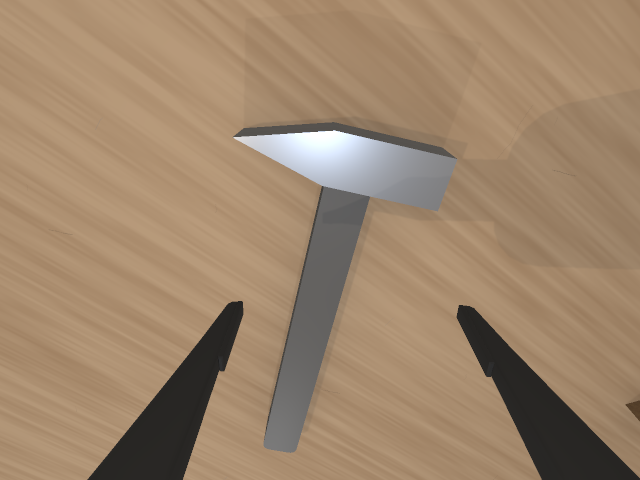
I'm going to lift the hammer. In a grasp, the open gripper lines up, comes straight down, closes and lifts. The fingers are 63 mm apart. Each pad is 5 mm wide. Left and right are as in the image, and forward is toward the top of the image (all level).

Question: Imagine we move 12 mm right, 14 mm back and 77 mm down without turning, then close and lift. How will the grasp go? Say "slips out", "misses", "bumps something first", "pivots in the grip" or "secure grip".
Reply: secure grip

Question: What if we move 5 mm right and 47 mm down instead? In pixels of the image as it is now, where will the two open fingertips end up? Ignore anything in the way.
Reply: [278, 240] and [435, 243]

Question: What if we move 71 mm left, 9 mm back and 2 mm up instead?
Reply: [11, 335] and [218, 339]

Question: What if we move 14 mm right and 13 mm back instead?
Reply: [291, 343] and [496, 347]
